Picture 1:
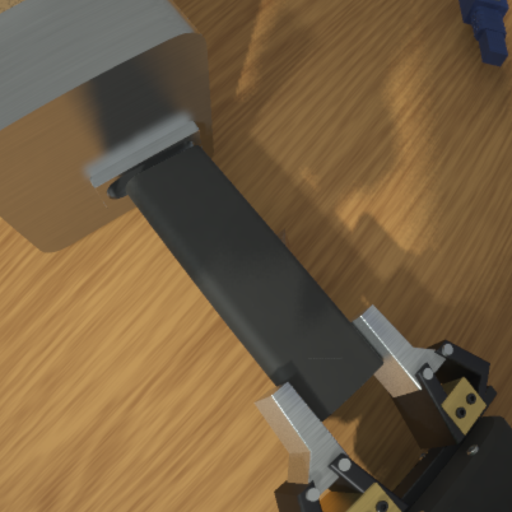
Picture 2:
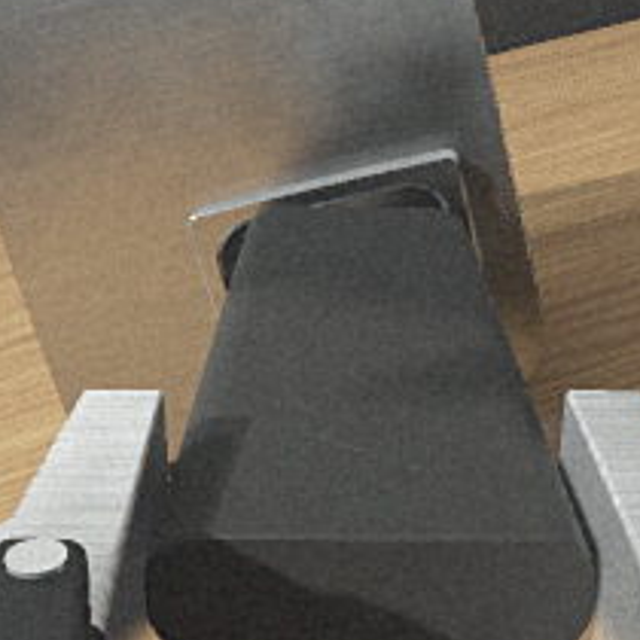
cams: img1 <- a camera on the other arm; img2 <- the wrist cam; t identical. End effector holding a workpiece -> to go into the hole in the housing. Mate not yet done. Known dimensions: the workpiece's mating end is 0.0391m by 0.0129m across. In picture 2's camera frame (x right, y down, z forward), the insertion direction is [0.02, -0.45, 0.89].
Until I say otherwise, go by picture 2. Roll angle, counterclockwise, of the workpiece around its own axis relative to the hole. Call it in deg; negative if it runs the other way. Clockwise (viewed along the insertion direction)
-16

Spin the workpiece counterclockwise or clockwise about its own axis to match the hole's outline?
Counterclockwise

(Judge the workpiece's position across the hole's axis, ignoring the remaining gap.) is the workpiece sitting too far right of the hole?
yes

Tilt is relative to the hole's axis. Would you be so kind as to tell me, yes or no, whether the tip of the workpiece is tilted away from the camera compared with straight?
Yes

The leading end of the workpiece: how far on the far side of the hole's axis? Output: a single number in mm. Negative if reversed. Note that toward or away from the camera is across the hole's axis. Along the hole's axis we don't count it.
-3.2

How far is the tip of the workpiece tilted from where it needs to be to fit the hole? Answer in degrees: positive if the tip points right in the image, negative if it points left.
-4°
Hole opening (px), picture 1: (151, 170)
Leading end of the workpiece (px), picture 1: (163, 168)
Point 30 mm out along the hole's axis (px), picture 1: (186, 226)
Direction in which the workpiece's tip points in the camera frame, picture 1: [-0.61, -0.73, 0.32]
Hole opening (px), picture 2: (334, 248)
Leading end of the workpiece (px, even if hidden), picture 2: (357, 241)
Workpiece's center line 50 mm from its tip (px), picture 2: (360, 332)
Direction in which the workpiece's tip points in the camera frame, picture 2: [-0.07, -0.42, 0.91]
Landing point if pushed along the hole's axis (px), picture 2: (358, 237)
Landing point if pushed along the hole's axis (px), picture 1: (161, 164)
